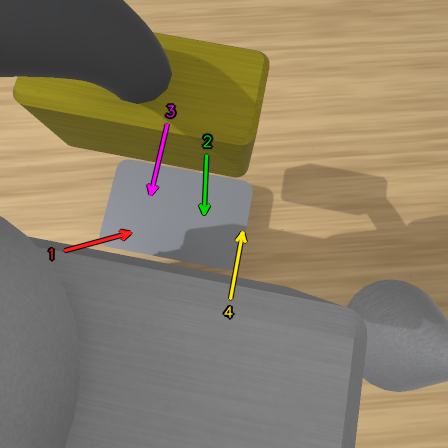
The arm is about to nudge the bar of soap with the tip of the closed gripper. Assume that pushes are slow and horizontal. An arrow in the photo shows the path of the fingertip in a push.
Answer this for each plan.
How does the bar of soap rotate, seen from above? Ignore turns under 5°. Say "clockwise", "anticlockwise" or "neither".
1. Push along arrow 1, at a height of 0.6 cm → neither
